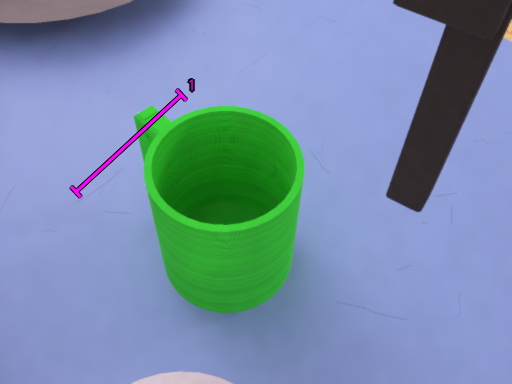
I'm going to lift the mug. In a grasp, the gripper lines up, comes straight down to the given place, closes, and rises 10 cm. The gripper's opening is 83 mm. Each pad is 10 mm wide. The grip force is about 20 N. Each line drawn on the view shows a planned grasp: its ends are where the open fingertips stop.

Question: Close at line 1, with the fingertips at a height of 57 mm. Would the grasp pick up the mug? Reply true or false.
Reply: true

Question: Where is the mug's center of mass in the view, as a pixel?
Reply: (218, 212)
